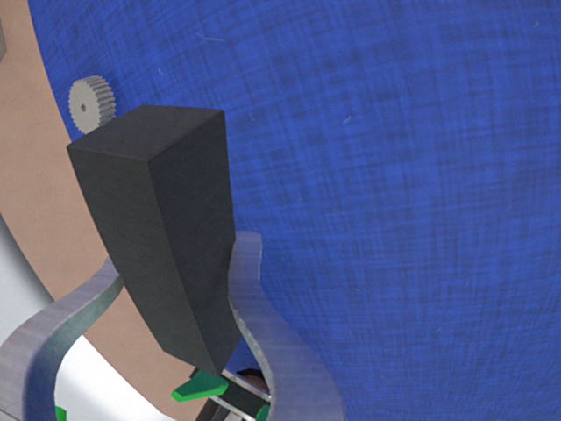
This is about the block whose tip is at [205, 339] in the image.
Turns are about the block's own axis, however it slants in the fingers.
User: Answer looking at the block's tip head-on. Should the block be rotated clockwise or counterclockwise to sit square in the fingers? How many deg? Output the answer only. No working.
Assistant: clockwise, 20°

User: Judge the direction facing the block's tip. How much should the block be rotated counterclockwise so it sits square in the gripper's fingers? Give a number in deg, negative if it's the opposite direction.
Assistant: -20
